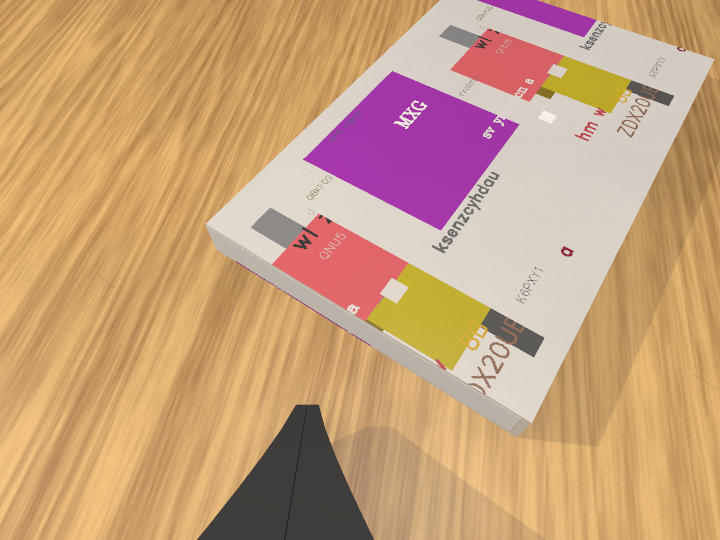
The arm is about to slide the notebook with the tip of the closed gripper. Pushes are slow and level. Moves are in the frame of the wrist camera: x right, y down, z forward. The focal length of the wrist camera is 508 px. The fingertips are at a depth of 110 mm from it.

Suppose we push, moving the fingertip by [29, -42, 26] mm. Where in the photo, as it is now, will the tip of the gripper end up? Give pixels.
[426, 234]

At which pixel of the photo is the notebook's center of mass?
[484, 147]

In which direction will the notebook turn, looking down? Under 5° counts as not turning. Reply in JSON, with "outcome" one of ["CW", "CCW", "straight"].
{"outcome": "straight"}

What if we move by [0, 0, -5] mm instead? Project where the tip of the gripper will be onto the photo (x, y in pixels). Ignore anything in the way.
[306, 428]
